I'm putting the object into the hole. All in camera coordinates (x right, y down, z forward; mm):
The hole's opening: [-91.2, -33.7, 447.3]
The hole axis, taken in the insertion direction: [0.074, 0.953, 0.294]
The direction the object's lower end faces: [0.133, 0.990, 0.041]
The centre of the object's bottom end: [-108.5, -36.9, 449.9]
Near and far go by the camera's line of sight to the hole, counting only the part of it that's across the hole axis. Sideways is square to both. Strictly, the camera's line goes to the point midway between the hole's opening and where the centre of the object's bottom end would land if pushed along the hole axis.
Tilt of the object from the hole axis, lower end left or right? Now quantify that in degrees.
0 degrees

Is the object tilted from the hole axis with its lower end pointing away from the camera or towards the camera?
towards

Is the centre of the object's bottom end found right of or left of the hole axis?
left

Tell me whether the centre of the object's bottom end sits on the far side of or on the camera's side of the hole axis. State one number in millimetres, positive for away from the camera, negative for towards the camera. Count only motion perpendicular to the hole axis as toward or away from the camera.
+7.3
